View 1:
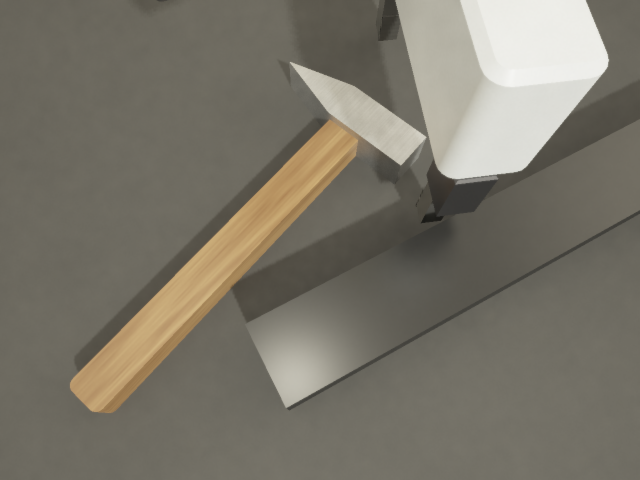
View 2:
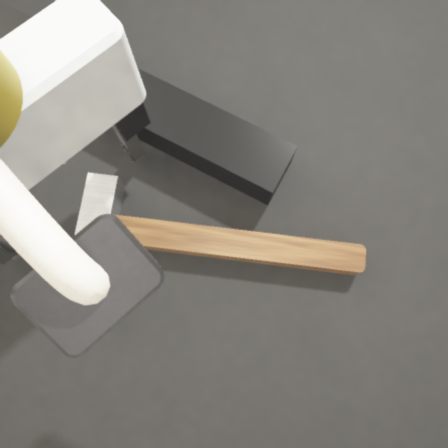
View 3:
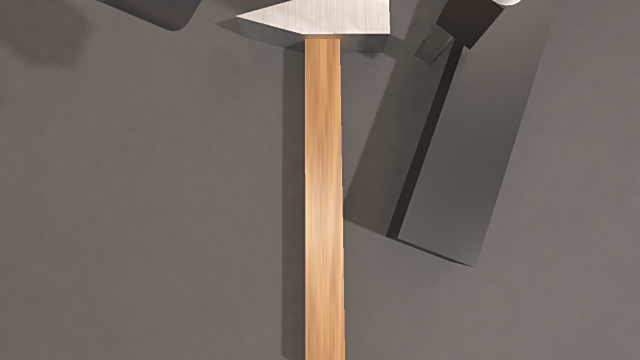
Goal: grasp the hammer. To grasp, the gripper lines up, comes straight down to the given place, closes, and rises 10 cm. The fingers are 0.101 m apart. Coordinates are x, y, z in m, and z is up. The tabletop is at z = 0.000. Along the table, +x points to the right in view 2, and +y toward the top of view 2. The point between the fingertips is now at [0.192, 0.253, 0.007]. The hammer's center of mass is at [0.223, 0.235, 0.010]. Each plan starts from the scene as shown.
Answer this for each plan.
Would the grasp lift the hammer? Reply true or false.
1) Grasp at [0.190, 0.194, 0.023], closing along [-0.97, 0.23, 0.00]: false
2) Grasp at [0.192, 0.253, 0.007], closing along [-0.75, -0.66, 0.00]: false
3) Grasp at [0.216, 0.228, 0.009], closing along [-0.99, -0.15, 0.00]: false
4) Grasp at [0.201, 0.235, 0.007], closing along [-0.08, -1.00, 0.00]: false
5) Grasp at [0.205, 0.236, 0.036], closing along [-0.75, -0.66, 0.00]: false
